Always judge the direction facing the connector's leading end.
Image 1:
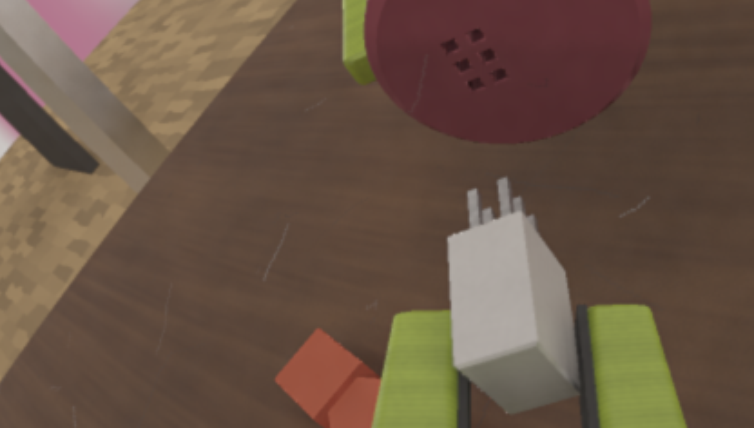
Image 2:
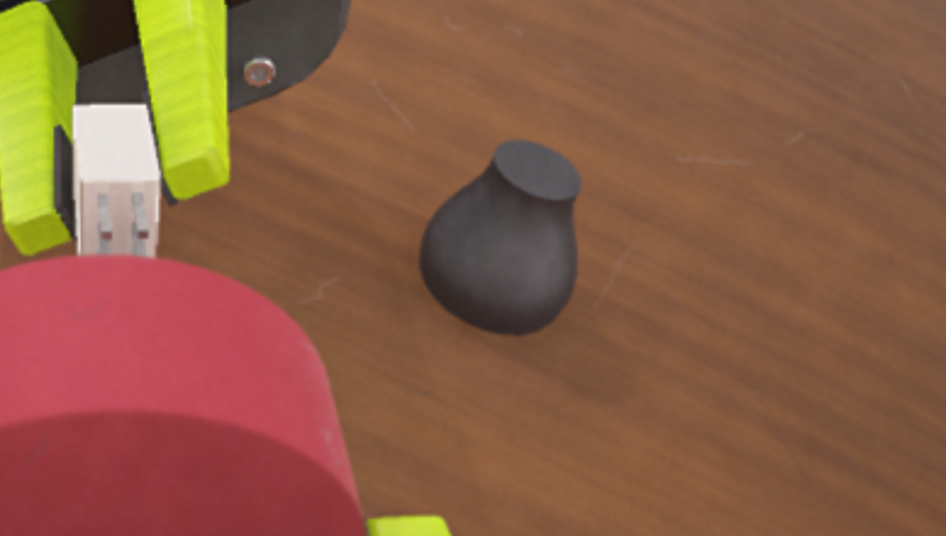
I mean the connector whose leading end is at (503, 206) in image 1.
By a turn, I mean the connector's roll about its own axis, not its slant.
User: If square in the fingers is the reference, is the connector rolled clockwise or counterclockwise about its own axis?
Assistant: Clockwise
